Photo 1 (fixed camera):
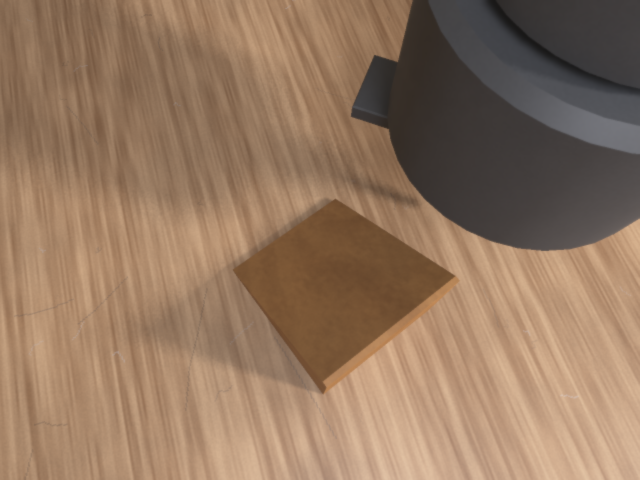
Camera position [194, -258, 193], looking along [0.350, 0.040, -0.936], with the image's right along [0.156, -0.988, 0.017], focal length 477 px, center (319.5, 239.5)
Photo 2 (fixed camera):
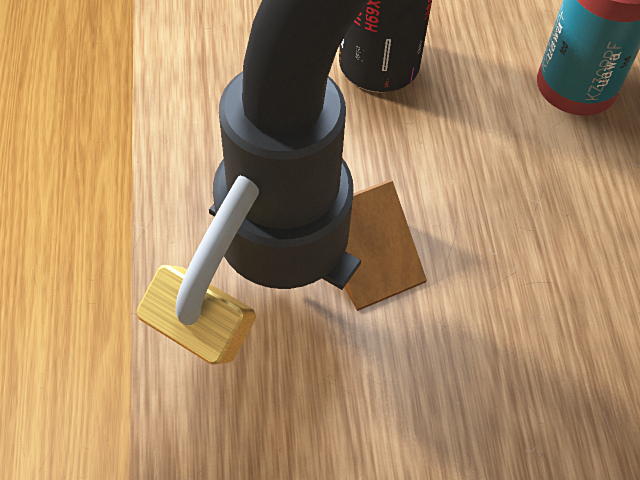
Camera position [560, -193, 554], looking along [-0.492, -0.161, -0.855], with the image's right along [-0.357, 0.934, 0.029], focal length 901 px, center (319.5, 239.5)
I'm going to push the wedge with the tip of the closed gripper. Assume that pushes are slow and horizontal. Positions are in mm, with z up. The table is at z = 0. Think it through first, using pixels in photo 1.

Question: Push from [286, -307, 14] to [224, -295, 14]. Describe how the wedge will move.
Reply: Center of mass: [345, 299]
Path: [464, 204] to [422, 348]
Looking along the push, its line passes 33 mm left of the center of mass.
Pushing on the left turns it clockwise.
Answer: It slides, and turns clockwise by about 30° (seen from above).
